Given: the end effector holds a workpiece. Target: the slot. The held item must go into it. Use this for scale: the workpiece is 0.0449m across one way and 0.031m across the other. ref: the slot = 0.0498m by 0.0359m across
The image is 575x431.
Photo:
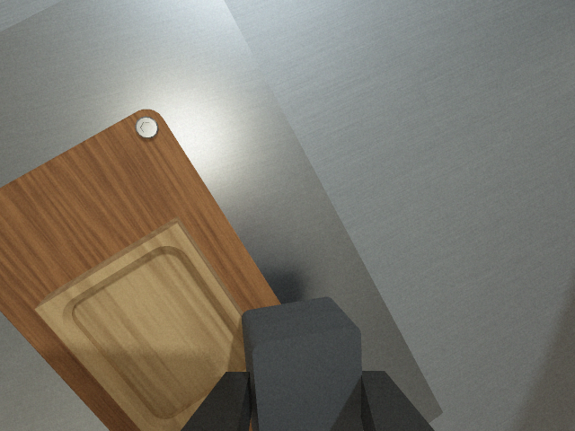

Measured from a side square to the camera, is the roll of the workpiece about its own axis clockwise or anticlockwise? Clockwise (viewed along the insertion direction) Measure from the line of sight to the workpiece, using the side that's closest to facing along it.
Clockwise
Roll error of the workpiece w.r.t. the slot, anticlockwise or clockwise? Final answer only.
Clockwise
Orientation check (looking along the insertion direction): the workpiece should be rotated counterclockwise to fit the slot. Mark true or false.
True
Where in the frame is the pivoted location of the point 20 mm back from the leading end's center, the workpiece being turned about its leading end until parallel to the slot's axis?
[310, 404]
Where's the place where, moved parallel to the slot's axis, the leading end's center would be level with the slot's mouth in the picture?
[290, 361]
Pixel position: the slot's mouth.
[166, 341]
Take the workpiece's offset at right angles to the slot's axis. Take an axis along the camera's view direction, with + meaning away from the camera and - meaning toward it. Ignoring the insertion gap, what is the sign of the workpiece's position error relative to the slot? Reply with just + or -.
+
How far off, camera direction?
19.0 mm too far from the camera.
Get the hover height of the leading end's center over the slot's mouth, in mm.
2.5 mm
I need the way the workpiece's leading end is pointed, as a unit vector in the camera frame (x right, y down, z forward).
[-0.25, -0.19, 0.95]
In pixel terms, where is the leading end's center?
[292, 365]
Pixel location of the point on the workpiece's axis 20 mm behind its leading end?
[310, 404]
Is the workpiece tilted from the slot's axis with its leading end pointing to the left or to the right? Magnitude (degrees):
0 degrees
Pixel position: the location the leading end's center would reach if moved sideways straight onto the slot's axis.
[166, 345]
